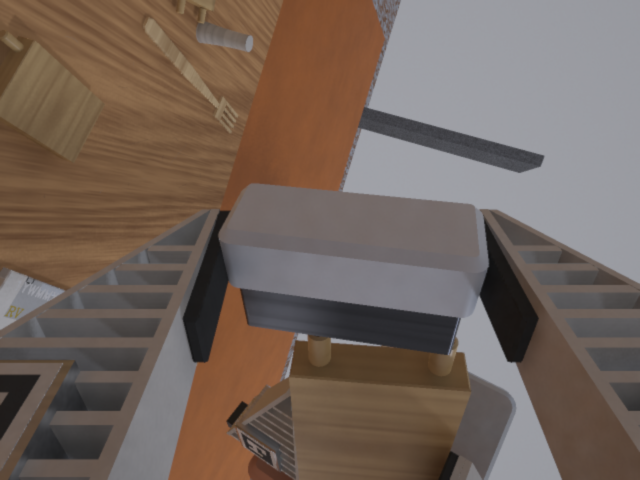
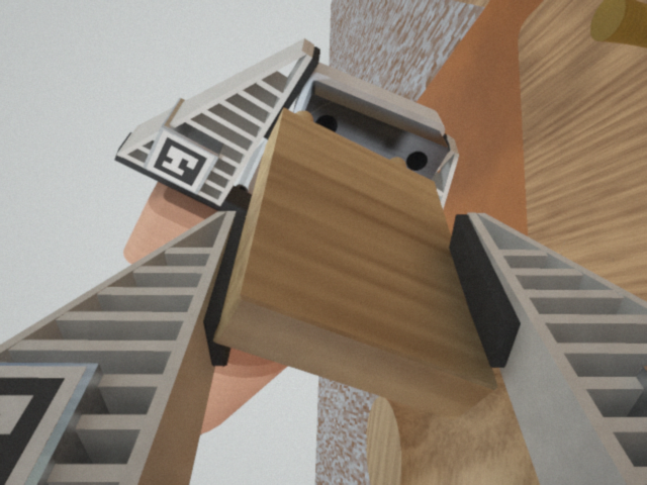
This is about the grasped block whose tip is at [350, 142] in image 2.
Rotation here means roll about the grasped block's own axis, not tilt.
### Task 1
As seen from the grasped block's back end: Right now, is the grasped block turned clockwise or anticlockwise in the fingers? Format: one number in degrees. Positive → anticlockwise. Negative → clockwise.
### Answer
-26.9
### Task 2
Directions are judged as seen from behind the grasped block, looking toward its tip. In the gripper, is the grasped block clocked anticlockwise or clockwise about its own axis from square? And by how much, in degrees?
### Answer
clockwise, 26.9°
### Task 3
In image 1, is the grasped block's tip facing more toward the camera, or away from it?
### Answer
toward
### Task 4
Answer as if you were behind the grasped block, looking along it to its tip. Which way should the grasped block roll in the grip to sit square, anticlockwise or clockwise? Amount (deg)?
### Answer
anticlockwise, 26.9°
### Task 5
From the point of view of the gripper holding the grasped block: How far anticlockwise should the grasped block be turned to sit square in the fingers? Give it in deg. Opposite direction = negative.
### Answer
+26.9
